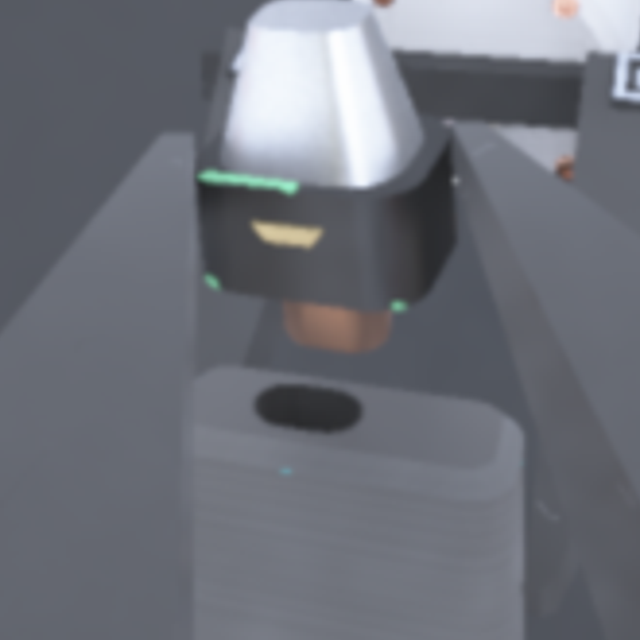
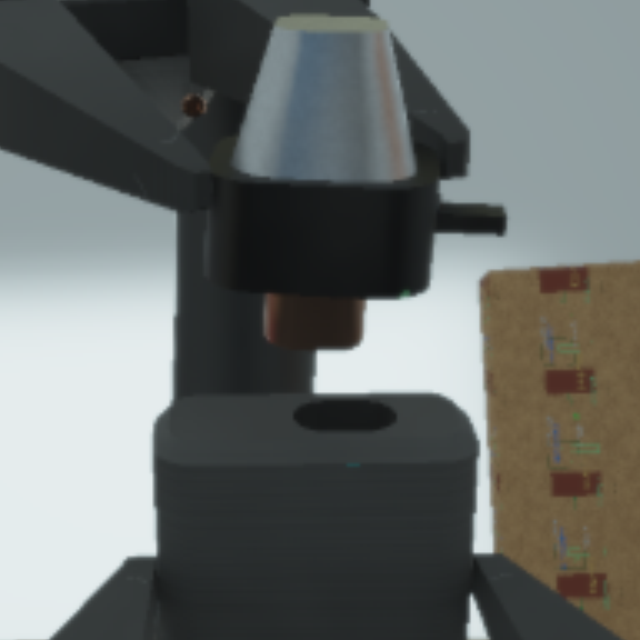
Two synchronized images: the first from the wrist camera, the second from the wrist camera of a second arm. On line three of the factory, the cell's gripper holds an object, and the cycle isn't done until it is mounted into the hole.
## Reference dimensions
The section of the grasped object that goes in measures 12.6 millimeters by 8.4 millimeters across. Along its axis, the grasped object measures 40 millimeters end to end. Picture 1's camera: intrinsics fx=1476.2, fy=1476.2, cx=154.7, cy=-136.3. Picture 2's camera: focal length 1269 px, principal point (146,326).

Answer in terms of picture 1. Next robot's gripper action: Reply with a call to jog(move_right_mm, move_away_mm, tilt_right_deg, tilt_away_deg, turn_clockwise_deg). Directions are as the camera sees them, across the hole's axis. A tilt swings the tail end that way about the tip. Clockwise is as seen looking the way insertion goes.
jog(-3.9, 1.1, 3, -1, -6)
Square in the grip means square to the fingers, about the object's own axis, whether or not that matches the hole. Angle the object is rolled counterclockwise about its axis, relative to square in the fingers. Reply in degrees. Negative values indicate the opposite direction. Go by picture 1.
-24
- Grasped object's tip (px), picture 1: (337,331)
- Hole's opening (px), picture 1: (307,407)
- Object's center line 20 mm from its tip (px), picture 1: (324,175)
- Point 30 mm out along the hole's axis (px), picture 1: (298,179)
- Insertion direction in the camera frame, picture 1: [0.06, 0.97, 0.23]
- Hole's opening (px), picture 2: (344,415)
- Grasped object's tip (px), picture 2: (313,338)
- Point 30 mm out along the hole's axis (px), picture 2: (348,194)
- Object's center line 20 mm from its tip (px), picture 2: (322,187)
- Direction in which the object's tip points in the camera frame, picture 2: [0.00, 0.92, 0.38]
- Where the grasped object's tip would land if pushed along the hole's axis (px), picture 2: (313,415)
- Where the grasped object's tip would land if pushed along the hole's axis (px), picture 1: (340,413)
